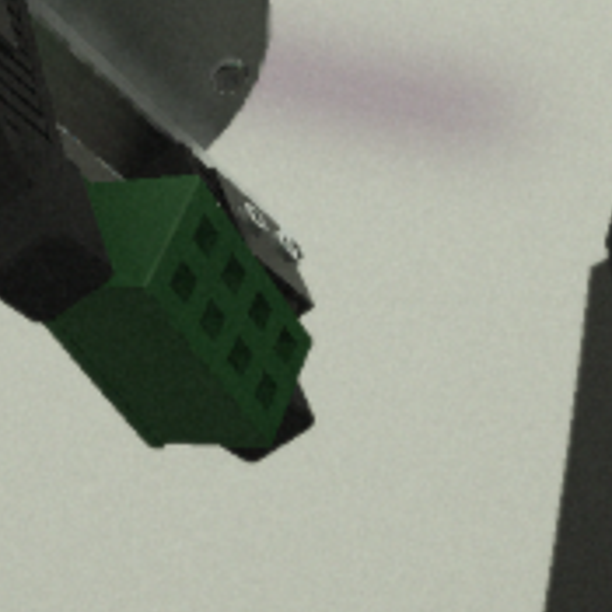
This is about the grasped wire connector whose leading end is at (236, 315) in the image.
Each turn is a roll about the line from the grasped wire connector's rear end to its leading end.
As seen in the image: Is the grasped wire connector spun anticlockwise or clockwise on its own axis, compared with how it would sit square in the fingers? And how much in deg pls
14° clockwise
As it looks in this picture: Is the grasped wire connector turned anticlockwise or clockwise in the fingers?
Clockwise
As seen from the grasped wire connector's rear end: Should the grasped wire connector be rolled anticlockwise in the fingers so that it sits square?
No
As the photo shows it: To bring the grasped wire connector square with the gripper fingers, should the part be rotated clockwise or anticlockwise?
Anticlockwise
